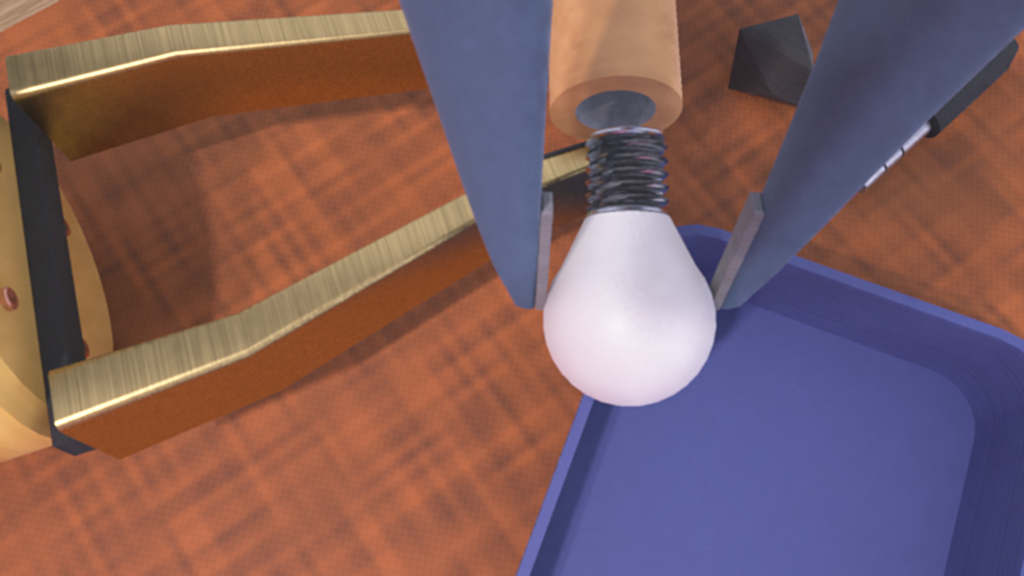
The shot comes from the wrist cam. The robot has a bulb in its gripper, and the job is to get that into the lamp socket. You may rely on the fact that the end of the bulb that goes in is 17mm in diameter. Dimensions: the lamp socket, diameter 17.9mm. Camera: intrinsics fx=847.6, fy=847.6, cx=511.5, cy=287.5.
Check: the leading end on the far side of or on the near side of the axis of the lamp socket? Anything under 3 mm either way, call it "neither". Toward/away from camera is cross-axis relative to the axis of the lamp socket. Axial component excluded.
Near side
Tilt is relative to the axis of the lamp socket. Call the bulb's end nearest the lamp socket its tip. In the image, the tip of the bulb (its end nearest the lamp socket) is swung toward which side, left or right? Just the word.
right
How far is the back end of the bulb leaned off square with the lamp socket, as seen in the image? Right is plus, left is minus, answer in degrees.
-2°
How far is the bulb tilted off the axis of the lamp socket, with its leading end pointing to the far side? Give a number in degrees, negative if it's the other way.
-12
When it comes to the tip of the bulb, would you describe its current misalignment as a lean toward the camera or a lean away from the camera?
Toward
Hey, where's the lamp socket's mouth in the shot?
(615, 111)
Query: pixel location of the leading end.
(626, 136)
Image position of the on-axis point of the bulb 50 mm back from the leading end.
(629, 383)
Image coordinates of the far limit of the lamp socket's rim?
(616, 130)
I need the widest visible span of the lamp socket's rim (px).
81 px
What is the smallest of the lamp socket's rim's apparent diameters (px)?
40 px
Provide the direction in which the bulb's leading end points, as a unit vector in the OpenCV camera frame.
[0.00, -1.00, 0.10]
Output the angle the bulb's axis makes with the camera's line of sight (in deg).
74°
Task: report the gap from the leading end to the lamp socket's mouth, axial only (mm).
13.2 mm
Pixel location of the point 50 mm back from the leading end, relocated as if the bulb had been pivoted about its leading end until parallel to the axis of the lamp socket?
(637, 378)
